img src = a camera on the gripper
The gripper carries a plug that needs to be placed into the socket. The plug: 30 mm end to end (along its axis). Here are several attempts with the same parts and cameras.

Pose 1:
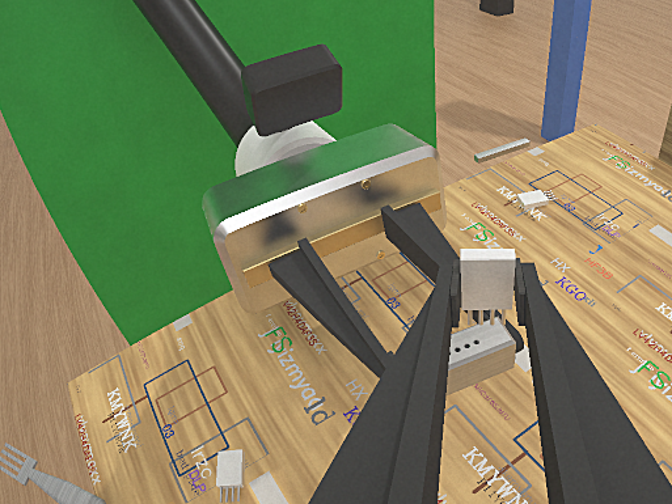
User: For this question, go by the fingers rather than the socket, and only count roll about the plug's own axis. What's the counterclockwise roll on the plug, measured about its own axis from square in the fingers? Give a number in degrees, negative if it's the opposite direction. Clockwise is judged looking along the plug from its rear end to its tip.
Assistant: 0
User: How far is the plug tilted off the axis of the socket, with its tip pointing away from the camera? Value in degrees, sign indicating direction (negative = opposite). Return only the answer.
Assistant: 0
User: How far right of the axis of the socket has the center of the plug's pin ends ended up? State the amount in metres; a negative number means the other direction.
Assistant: 0.008

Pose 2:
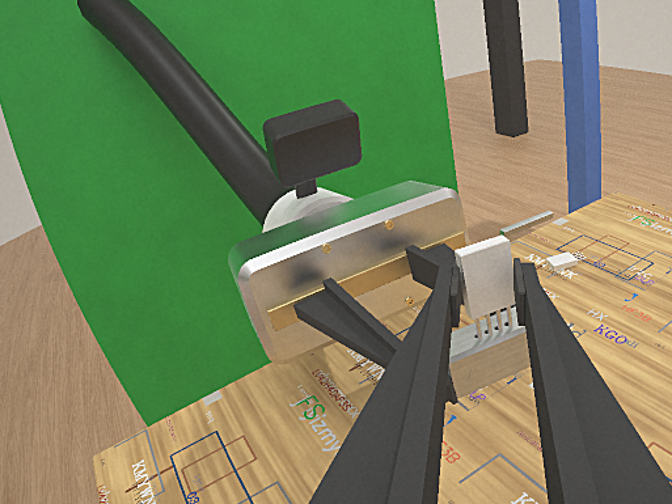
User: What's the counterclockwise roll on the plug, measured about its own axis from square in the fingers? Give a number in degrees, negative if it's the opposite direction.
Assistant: 24
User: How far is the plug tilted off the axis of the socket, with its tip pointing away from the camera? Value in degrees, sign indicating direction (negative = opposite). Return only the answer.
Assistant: -2
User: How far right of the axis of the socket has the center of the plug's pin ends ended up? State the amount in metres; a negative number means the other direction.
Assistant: 0.001

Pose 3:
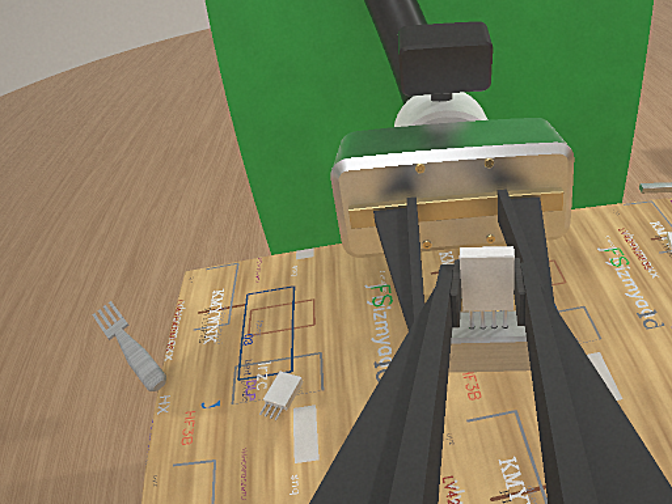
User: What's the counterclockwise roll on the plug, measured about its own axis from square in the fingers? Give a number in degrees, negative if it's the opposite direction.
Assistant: 0
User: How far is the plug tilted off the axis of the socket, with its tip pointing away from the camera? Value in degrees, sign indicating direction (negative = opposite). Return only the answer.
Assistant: 0
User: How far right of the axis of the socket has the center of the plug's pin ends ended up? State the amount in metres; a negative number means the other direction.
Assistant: 0.000

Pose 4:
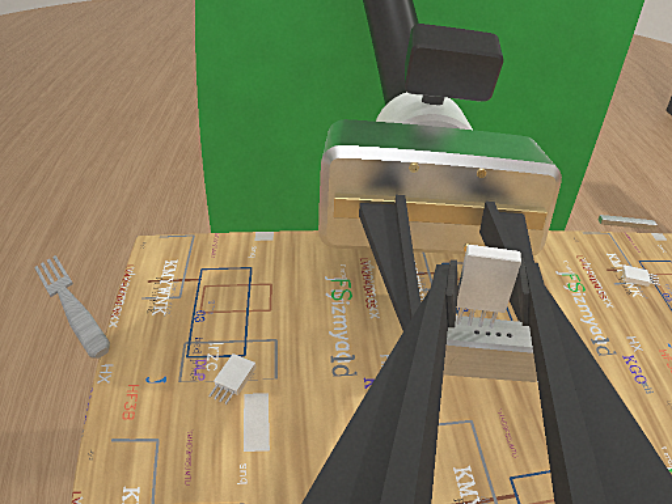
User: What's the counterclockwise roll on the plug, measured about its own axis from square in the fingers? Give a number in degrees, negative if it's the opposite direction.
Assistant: 1
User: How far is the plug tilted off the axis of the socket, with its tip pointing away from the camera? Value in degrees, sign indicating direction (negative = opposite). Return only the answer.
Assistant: 2
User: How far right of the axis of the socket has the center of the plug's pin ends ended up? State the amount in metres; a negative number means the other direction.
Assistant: -0.006

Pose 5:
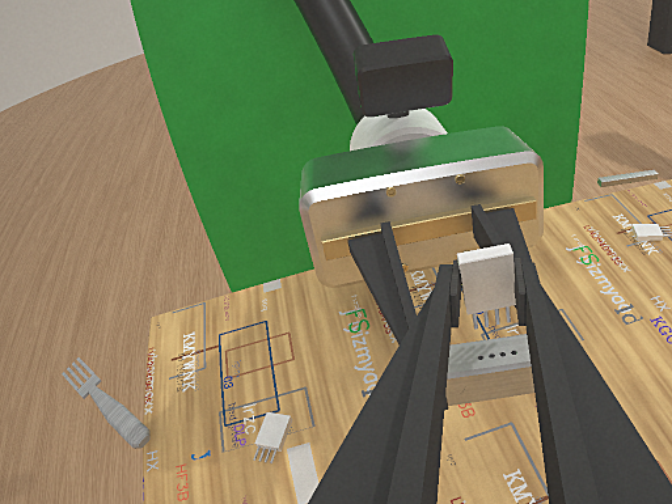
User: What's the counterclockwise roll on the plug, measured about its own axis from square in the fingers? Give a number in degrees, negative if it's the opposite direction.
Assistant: 11
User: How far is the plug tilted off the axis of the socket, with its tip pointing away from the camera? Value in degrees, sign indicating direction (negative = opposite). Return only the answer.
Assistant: 2
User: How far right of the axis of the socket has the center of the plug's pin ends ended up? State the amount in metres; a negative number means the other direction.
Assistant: -0.001

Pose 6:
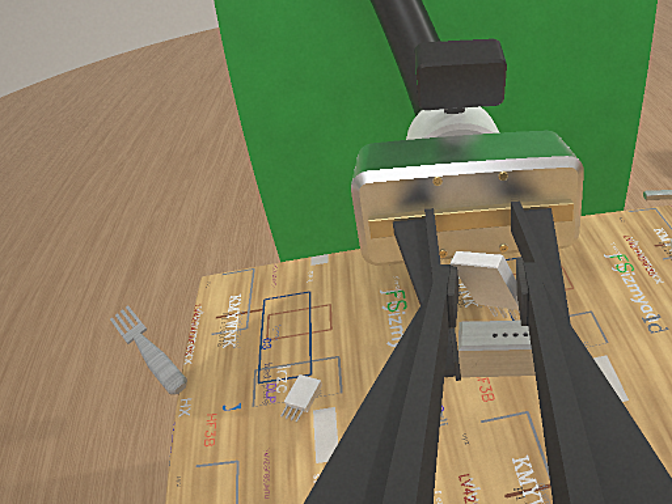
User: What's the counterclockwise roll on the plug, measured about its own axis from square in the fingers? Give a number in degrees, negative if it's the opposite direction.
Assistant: -24
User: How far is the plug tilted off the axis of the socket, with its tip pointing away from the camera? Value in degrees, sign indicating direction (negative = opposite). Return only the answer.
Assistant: 10
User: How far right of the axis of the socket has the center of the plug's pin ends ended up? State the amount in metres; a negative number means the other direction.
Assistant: 0.000

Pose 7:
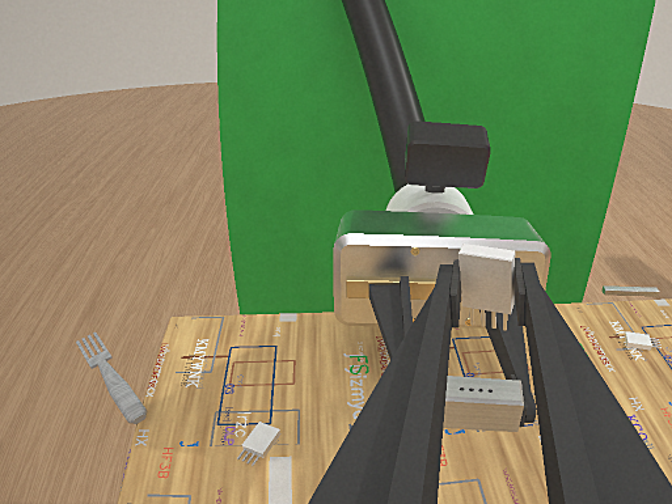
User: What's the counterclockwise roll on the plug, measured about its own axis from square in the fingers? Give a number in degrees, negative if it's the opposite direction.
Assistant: -15
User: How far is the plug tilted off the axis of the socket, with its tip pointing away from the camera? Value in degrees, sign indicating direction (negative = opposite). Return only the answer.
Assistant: 11
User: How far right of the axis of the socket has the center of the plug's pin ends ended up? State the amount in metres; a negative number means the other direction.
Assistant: 0.001

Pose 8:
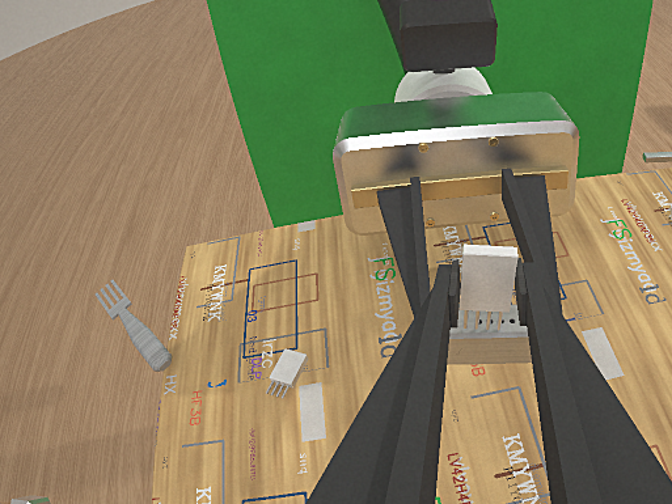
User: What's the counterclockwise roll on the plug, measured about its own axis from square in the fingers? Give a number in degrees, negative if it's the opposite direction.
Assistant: 0
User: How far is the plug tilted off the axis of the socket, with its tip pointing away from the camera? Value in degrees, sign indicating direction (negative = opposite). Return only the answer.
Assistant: -8
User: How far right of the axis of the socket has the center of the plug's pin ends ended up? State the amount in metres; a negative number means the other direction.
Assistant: -0.004
